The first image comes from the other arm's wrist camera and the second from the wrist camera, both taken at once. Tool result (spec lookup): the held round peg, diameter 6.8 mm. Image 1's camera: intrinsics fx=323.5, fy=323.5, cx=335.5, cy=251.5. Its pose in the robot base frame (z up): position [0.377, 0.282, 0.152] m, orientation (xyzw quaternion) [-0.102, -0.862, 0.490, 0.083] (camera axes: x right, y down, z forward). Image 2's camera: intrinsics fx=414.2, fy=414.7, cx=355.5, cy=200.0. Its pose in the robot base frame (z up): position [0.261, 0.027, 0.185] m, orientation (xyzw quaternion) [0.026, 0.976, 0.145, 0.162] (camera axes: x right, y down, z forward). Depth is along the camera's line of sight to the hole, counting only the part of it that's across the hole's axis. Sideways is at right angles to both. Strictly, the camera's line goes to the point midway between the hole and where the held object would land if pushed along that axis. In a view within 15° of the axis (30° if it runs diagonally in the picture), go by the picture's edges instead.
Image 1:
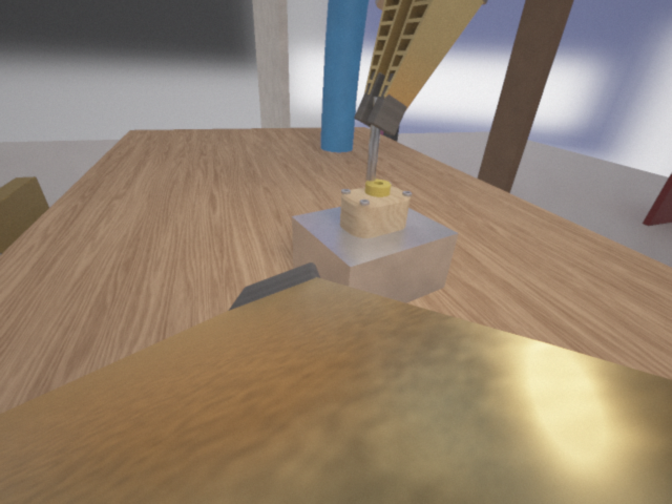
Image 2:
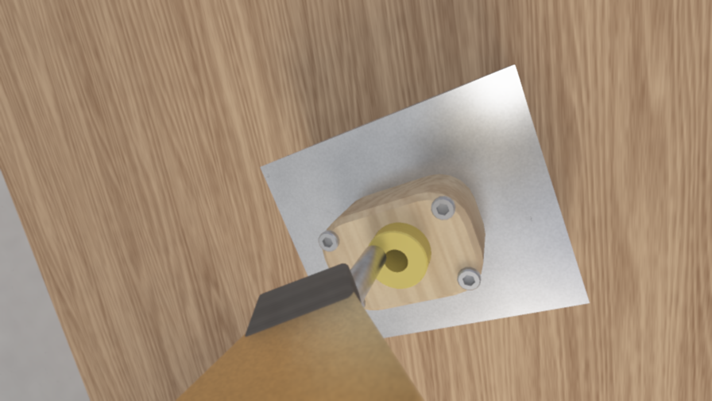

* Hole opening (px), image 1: (378, 183)
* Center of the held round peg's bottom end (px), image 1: (370, 179)
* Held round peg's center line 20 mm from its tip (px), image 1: (373, 150)
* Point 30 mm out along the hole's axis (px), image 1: (383, 138)
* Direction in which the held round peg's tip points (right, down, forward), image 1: [-0.04, 0.86, 0.51]
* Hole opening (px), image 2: (395, 261)
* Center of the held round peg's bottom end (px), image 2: (374, 256)
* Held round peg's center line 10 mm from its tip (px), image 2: (364, 272)
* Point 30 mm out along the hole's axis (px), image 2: (365, 319)
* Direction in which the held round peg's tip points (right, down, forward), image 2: [0.31, -0.29, 0.91]
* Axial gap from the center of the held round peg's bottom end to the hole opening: 2.0 mm
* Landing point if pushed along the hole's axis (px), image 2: (376, 253)
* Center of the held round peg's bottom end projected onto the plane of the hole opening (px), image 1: (370, 182)
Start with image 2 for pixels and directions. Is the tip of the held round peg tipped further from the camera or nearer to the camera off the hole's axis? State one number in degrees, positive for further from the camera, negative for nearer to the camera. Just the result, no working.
0
